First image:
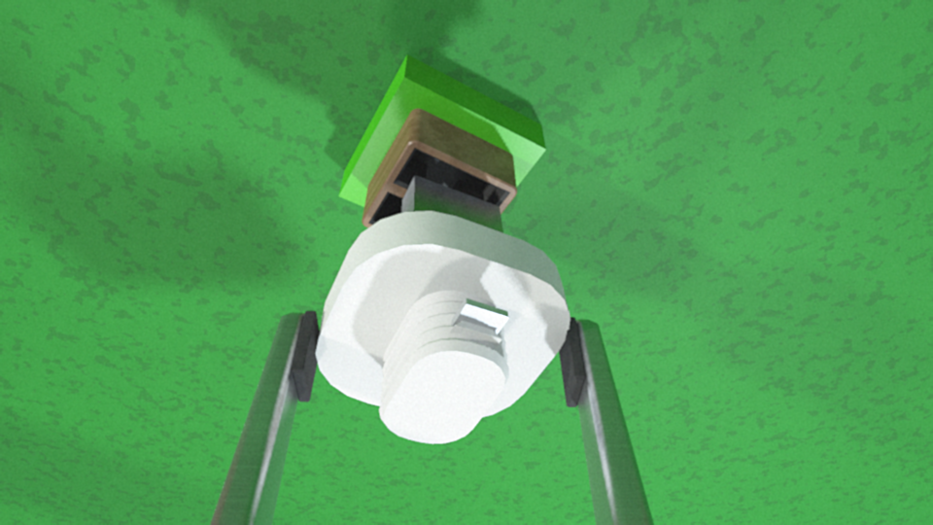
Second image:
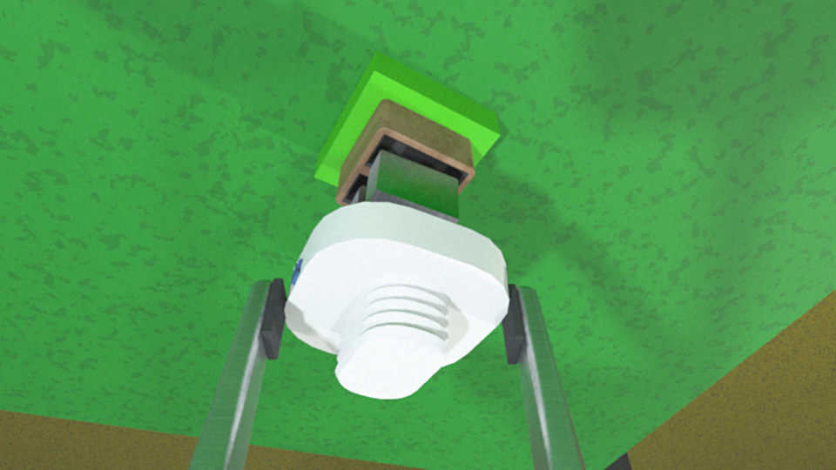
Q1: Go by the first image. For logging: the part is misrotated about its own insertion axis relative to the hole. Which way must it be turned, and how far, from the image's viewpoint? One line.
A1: clockwise 4.3 degrees
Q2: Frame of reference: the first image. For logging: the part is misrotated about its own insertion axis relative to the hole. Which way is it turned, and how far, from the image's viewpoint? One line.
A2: counterclockwise 4.3 degrees
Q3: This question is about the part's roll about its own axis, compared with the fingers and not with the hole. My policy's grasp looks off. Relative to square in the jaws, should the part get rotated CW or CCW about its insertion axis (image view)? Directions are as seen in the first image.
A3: CCW
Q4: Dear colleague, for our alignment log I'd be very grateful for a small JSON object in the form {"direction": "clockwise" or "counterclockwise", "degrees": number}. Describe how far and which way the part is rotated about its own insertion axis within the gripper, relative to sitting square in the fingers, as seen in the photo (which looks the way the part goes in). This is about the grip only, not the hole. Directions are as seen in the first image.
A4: {"direction": "clockwise", "degrees": 23.0}
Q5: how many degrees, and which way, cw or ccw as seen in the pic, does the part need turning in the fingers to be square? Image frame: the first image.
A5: 23.0° ccw
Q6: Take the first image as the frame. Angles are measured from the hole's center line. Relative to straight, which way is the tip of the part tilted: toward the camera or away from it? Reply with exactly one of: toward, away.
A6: away
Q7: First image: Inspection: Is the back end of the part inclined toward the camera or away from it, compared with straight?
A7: The back end is inclined 4.0° toward the camera.
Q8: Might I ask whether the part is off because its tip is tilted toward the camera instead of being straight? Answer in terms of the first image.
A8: No
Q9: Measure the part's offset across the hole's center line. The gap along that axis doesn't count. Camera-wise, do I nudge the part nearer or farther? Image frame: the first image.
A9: nearer
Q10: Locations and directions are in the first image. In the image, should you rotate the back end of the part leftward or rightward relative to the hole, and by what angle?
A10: Leftward, 2.0°
